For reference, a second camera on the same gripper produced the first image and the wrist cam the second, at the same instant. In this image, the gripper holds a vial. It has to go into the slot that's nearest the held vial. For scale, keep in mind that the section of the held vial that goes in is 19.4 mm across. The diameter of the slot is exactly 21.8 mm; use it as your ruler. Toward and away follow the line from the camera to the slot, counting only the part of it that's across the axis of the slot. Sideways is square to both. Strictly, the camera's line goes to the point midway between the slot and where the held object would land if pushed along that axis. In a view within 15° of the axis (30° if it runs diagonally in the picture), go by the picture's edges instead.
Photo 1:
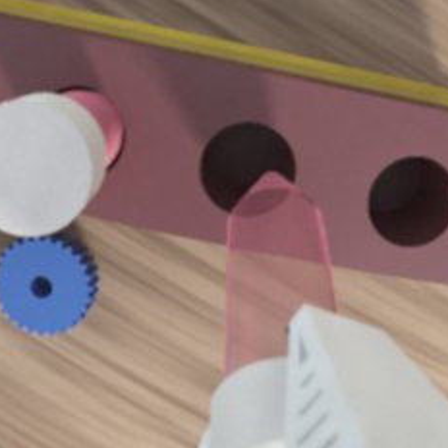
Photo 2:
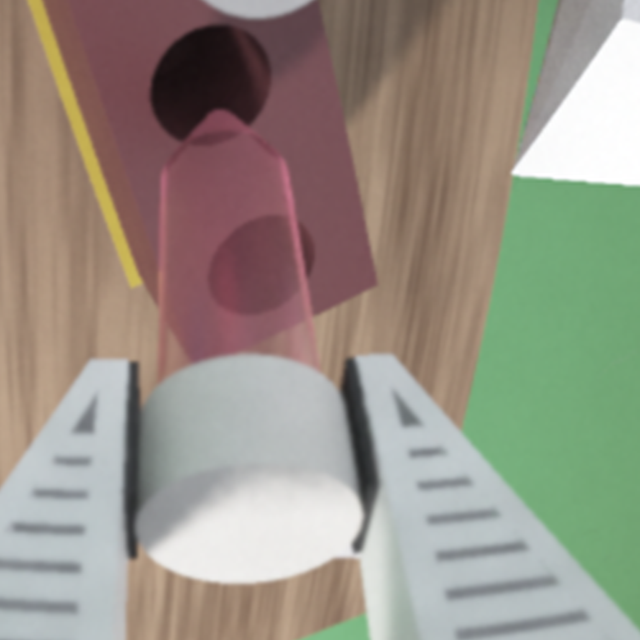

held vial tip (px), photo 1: (271, 181)
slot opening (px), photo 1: (247, 170)
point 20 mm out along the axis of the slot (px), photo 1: (250, 189)
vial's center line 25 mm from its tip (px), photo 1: (277, 251)
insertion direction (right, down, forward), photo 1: [-0.01, -0.07, 1.00]
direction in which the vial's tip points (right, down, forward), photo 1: [0.00, -0.42, 0.91]
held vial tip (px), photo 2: (220, 122)
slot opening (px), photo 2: (212, 86)
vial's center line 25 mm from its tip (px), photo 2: (227, 214)
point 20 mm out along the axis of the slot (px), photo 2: (260, 132)
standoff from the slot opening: 2.4 mm
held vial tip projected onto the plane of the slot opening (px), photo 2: (215, 116)
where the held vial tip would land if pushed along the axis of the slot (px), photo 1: (271, 179)

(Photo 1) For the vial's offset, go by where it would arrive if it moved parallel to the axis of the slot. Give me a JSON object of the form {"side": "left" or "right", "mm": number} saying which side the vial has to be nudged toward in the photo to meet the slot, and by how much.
{"side": "left", "mm": 5.3}

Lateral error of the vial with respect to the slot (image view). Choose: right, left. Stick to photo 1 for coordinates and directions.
Right

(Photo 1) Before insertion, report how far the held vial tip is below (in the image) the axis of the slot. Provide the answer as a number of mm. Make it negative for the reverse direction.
2.1

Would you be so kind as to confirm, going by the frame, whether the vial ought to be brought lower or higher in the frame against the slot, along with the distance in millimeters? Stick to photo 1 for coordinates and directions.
Higher, 2.1 mm

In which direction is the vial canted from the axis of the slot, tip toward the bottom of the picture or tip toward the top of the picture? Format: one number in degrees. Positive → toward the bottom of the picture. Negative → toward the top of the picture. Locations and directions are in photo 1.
-21

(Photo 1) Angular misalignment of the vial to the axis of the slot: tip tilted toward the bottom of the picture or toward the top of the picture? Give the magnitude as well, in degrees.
21° up

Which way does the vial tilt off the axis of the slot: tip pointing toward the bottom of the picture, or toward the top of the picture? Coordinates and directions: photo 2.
up
